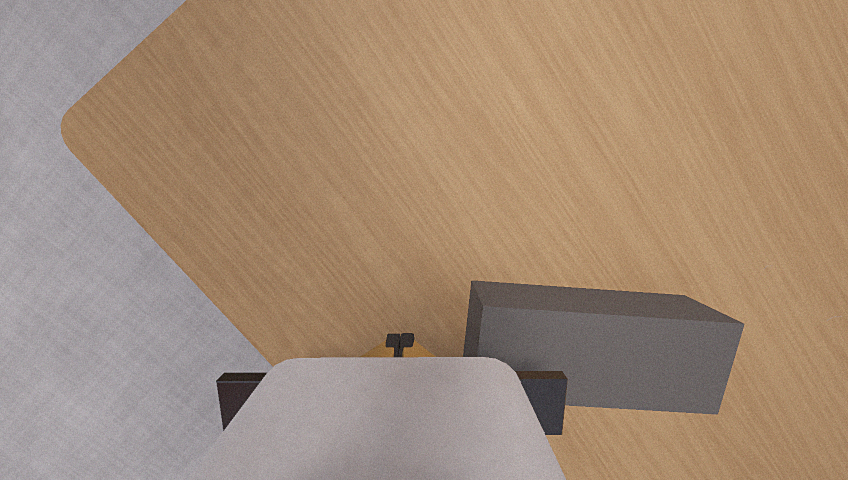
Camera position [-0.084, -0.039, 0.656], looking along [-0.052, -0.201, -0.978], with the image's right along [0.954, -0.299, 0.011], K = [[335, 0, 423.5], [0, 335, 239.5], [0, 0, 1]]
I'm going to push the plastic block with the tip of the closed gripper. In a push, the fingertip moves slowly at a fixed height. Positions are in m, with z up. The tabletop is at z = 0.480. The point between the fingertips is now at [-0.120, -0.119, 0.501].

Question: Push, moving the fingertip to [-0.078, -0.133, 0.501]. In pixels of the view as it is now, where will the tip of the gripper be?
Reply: [487, 344]

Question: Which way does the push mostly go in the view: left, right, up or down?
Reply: right

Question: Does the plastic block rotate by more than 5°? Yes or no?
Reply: No

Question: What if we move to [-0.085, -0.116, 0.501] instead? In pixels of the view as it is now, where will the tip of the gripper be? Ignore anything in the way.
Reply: [466, 318]

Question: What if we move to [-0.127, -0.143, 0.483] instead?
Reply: [403, 366]
